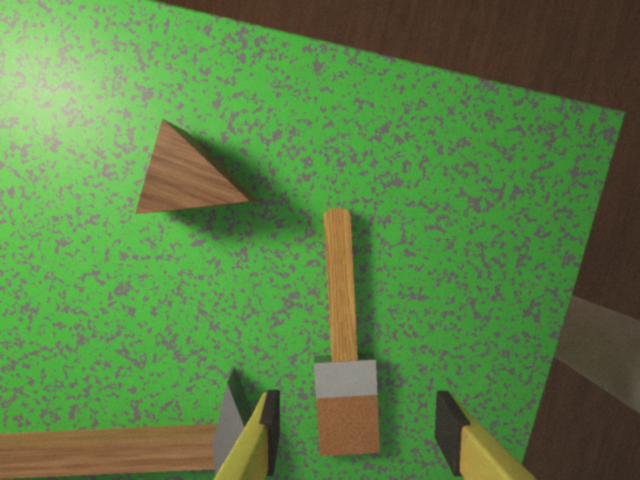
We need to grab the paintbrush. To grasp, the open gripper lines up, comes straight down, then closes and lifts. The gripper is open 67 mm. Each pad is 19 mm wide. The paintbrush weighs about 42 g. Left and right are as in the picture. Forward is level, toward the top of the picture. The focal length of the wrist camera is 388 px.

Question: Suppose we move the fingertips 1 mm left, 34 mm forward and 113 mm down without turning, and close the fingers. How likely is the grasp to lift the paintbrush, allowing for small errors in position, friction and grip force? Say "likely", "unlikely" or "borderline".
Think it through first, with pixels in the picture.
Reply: Open fingertips: [292, 280] and [386, 280]
Their height above the table: 5 mm
Way in: clear.
The fingers overlap it by 7 mm from their tips.
Width at the pads: 19 mm
Once gripped, the pads press on it head-on.
Weight: about 42 g
Center of mass: [344, 356], 55 mm horizontally from the middle of where it's gripped
The pads can hold that.
Answer: likely
